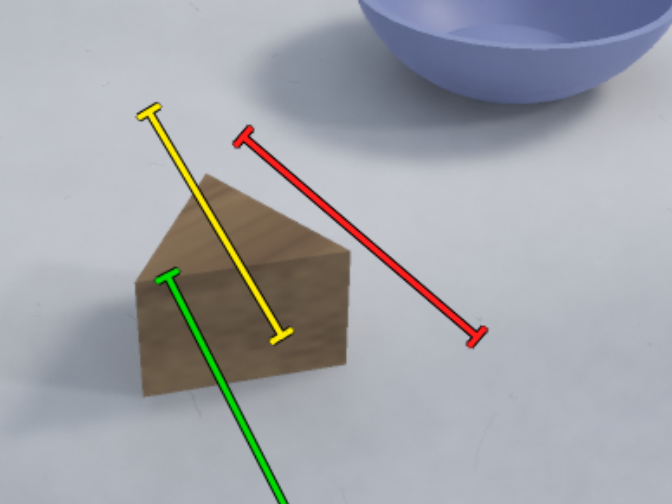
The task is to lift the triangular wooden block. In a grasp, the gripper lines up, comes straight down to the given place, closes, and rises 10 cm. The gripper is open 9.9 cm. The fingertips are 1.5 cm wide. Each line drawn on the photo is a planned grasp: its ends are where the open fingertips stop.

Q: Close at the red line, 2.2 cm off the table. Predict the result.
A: The fingers miss it, and close on air.
